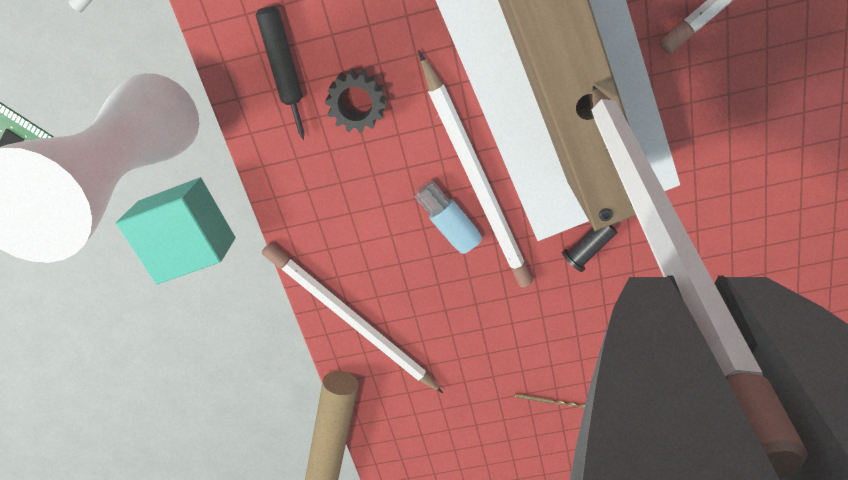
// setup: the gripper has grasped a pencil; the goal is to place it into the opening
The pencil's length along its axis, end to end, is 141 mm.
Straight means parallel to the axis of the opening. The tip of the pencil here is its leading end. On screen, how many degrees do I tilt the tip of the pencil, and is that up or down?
8°, down

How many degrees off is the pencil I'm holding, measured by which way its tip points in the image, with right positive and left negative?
3°

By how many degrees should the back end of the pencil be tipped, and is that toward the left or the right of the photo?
3°, toward the right.

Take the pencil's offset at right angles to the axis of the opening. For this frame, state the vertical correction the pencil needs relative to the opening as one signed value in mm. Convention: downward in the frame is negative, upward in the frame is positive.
-7.4 mm

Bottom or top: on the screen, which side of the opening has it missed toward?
top

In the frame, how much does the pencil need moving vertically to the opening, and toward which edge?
7.4 mm, toward the bottom edge
